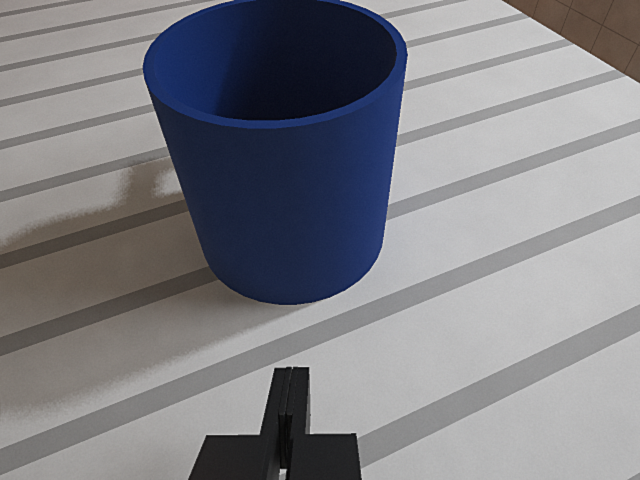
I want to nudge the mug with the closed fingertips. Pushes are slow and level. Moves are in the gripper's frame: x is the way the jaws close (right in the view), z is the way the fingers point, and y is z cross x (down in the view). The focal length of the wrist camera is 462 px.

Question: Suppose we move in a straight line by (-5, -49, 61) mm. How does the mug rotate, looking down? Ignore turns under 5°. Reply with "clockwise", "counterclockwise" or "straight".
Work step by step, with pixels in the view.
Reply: The push goes from (293, 390) to (286, 200).
In the view, it goes mostly up.
The center of mass is at (287, 159). Projected to the push's height, it's at (287, 164).
The push's line passes through the center of mass.
Pushing up, through the center of mass, slides it with almost no turn.
Answer: straight
